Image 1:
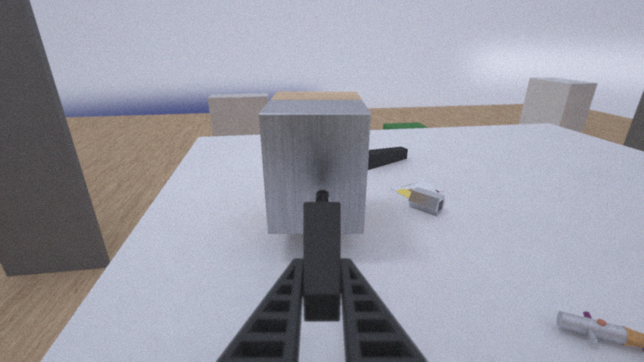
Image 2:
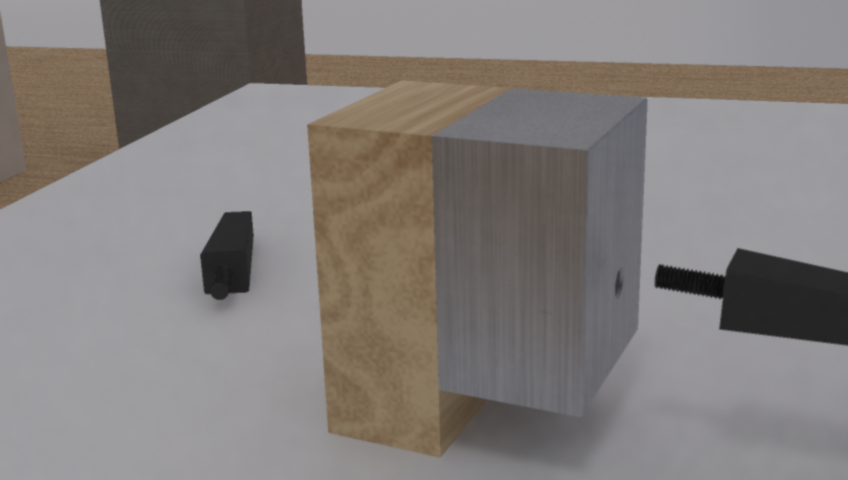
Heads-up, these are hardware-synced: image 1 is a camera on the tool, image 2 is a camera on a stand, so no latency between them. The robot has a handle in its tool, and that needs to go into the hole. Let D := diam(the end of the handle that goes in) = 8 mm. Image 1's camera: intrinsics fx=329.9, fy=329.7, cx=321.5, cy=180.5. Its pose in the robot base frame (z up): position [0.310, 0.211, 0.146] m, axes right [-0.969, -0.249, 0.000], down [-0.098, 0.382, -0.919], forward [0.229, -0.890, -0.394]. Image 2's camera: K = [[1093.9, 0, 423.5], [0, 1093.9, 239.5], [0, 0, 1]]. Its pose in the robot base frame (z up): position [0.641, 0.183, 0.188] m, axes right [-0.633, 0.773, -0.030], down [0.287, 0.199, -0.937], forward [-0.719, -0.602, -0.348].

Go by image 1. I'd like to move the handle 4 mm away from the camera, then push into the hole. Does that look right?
No. Swing the handle's tail end 2° towards the camera, pivoting on its tip. Then make that move, and slide it straight in.
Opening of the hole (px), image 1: (322, 196)
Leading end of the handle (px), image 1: (322, 198)
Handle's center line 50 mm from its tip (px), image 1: (322, 249)
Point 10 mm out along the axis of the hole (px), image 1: (322, 203)
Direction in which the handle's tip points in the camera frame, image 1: [0.00, -0.43, 0.90]
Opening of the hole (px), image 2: (619, 283)
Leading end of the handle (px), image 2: (657, 275)
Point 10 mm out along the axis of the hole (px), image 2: (650, 287)
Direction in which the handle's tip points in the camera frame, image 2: [-0.91, -0.16, 0.39]
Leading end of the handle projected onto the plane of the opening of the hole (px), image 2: (619, 270)
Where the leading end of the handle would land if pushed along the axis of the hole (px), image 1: (322, 190)
